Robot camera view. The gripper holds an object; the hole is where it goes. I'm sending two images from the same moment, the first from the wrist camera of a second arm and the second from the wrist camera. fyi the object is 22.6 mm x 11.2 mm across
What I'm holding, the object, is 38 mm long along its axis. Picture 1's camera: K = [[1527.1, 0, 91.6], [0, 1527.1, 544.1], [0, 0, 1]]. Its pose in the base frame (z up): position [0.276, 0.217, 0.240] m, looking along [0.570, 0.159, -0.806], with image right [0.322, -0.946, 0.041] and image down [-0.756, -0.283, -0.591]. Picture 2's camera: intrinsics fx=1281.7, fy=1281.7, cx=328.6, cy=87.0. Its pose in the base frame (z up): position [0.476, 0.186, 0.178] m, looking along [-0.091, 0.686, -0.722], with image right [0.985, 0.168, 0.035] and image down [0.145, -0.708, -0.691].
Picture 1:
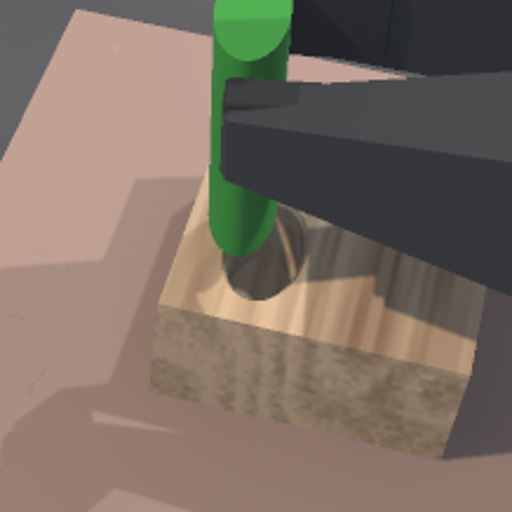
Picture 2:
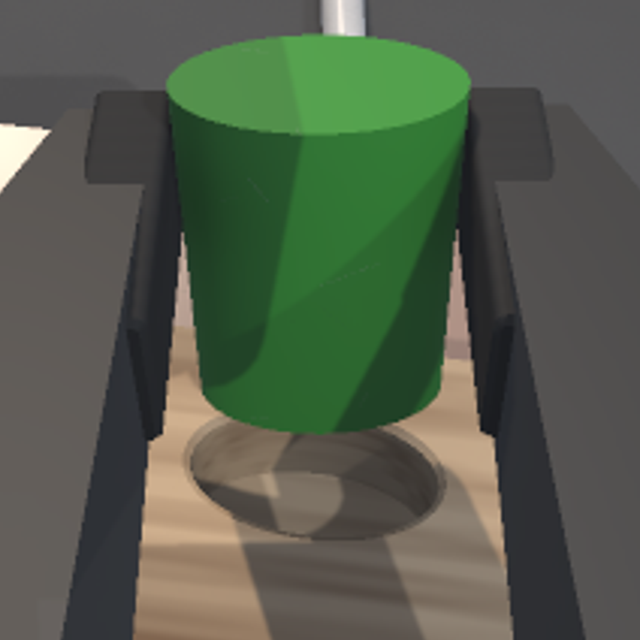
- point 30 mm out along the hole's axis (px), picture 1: (291, 101)
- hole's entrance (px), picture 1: (265, 248)
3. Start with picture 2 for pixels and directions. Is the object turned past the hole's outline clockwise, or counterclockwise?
counterclockwise
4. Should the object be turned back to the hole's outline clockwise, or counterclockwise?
clockwise
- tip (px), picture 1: (243, 207)
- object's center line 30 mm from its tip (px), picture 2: (319, 155)
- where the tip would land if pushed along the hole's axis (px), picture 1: (237, 243)
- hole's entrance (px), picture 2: (314, 469)
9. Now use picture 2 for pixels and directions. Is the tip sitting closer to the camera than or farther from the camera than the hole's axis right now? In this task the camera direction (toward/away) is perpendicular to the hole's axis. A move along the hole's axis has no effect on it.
farther
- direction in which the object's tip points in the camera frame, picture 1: [0.04, 0.57, 0.82]
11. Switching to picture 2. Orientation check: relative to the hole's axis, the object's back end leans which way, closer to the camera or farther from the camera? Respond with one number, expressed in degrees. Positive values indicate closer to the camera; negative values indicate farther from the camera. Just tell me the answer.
-5
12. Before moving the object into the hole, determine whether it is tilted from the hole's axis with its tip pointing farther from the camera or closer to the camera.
closer
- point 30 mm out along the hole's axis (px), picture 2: (324, 288)
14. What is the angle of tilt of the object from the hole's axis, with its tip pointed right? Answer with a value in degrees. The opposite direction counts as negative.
2
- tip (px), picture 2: (321, 382)
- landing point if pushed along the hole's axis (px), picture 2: (318, 424)
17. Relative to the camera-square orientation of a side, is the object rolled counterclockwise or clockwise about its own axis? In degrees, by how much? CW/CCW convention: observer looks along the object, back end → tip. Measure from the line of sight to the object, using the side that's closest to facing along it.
0 degrees
